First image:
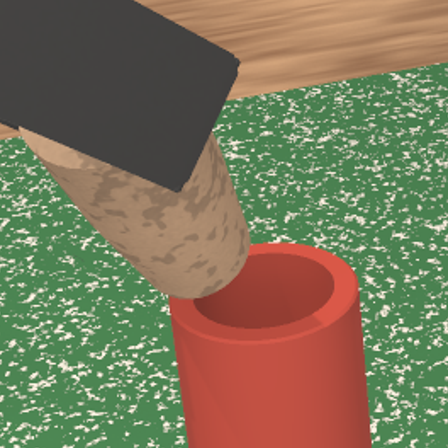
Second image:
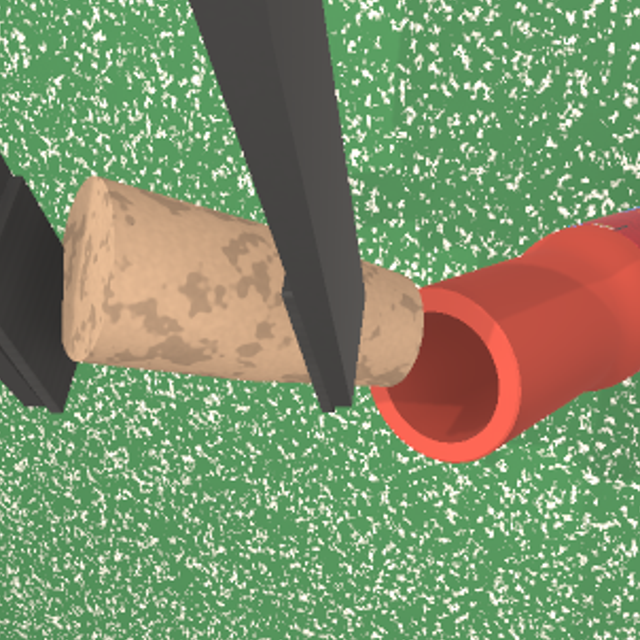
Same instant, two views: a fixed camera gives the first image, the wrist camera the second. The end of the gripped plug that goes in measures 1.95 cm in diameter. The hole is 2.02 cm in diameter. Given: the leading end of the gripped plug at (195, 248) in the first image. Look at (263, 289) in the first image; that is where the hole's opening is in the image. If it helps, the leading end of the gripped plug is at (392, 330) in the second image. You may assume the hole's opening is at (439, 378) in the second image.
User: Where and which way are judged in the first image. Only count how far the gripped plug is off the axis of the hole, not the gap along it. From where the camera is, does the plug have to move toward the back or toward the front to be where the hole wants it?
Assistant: back
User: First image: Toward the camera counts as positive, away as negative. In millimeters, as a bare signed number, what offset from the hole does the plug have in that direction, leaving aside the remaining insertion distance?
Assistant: 3
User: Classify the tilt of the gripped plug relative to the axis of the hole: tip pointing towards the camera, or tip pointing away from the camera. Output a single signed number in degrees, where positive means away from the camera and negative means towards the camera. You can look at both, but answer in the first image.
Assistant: 30
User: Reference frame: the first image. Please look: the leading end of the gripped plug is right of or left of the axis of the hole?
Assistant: left
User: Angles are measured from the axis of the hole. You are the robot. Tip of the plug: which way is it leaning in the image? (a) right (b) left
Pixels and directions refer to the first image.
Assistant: a
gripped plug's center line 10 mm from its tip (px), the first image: (173, 213)
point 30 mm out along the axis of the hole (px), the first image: (243, 100)
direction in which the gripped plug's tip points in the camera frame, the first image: [0.16, 0.48, 0.87]
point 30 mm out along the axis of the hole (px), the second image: (318, 436)
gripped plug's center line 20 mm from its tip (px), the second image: (256, 303)
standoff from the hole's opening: 10 mm
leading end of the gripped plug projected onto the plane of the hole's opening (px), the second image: (428, 317)
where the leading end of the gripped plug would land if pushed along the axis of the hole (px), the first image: (203, 308)
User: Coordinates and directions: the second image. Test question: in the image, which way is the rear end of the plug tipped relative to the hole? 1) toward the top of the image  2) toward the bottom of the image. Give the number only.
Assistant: 1
